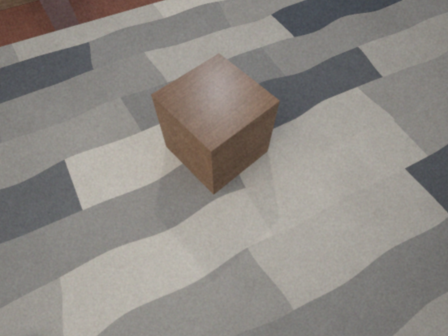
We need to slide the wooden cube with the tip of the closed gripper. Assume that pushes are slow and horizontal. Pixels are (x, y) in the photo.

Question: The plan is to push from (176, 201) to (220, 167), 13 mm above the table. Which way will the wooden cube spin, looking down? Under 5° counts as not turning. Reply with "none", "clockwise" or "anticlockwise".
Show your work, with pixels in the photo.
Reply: In the photo, it goes mostly right.
The center of mass is at (216, 126). Projected to the push's height, it's at (216, 139).
The push's line passes below the center of mass.
Pushing right, below the center of mass, turns it counterclockwise.
Answer: anticlockwise
